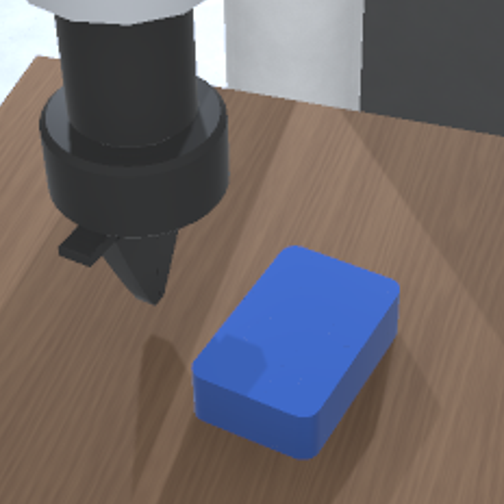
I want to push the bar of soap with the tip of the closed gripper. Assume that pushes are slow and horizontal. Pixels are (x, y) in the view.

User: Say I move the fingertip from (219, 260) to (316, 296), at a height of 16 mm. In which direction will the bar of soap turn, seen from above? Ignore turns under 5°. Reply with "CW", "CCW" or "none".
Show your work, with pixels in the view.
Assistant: In the view, it goes mostly right.
The center of mass is at (299, 348).
The push's line passes above the center of mass.
Pushing right, above the center of mass, turns it clockwise.
Answer: CW
